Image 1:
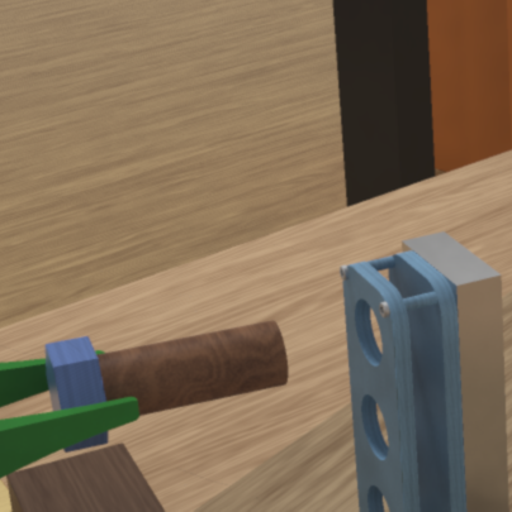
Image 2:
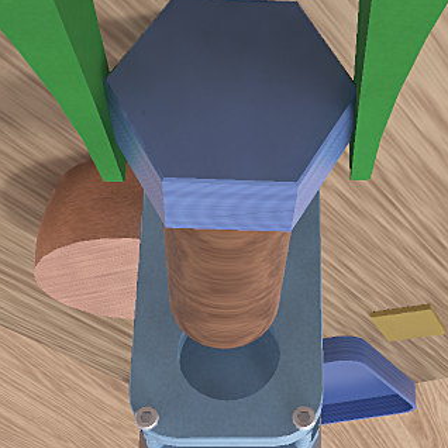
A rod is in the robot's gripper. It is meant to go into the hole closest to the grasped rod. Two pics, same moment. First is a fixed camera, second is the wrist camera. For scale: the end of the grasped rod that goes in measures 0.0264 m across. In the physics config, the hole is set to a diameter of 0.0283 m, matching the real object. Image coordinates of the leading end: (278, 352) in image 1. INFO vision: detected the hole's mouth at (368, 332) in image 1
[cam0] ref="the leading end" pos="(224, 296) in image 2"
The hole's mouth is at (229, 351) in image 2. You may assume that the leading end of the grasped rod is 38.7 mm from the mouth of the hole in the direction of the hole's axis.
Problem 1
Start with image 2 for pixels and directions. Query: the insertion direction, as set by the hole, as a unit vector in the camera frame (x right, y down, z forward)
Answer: [-0.02, 0.46, 0.89]

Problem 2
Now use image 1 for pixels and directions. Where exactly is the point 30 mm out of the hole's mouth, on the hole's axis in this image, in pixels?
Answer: (299, 349)

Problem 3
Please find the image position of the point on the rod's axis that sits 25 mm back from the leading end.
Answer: (217, 365)

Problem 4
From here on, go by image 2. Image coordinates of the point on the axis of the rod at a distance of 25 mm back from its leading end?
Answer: (226, 252)

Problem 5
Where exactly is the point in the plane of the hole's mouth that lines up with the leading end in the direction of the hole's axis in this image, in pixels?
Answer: (231, 353)

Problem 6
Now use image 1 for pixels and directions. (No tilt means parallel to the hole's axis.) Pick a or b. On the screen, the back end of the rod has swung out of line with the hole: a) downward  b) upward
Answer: b

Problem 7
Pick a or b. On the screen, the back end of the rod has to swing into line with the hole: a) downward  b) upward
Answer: a

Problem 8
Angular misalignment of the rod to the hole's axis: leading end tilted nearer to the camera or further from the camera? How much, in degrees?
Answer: 3° nearer

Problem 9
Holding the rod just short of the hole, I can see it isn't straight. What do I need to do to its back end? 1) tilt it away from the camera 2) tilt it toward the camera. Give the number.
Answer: 2

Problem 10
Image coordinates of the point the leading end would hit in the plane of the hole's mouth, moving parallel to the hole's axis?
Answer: (367, 330)

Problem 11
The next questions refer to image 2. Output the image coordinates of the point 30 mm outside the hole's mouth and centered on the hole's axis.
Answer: (223, 308)

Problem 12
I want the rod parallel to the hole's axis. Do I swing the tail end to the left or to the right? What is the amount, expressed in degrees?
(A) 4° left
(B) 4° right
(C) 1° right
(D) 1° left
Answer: A

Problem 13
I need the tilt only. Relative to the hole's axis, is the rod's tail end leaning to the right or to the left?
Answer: right
